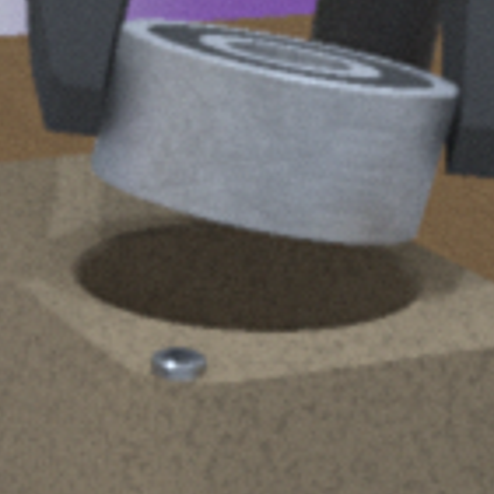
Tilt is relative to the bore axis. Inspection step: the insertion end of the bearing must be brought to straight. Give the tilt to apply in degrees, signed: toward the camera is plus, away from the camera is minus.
-5.9°
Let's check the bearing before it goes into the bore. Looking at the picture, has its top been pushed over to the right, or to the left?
Right
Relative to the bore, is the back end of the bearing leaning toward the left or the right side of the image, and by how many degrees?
Toward the right side, 9.4 degrees
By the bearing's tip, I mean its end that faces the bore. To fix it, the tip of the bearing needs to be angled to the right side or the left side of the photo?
It needs to be angled to the right side.
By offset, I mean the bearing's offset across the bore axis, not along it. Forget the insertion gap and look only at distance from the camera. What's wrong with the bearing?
Too far from the camera.
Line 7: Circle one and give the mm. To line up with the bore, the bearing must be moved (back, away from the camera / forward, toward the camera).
Forward, toward the camera, 4.9 mm
